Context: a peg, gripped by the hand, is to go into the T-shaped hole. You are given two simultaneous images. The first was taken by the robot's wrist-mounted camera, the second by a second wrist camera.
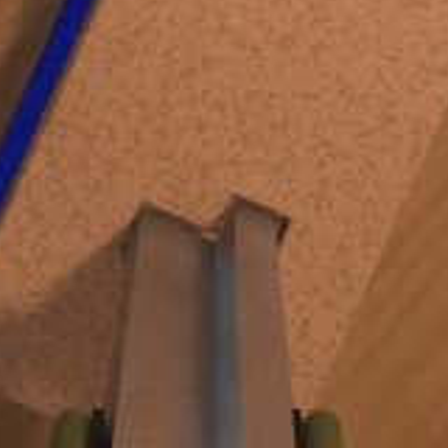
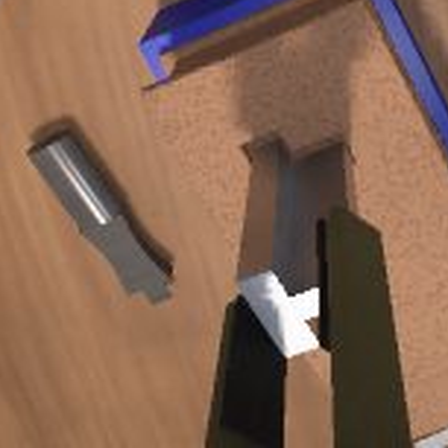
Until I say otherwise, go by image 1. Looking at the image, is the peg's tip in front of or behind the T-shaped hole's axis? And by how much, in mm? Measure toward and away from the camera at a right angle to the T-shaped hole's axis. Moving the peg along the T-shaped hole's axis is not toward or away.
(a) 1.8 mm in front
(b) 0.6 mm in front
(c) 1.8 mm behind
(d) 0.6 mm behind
b
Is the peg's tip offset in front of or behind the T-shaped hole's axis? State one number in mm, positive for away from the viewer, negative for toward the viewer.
-0.6
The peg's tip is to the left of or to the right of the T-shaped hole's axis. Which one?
left
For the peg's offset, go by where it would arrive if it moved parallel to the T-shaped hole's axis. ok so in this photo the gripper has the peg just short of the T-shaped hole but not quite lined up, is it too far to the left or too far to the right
too far to the left
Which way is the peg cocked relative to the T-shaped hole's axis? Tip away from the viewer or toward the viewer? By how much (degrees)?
0°
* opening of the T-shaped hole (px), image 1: (196, 256)
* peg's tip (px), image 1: (191, 252)
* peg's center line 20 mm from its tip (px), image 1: (188, 347)
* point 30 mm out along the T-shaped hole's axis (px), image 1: (193, 413)
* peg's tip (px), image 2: (309, 166)
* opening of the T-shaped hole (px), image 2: (304, 165)
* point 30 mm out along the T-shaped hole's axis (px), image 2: (303, 250)
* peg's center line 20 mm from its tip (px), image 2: (309, 219)
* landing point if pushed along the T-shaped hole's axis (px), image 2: (309, 165)
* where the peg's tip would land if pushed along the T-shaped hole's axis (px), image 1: (191, 251)
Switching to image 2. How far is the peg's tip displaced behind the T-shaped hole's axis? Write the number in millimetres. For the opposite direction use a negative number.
0.0
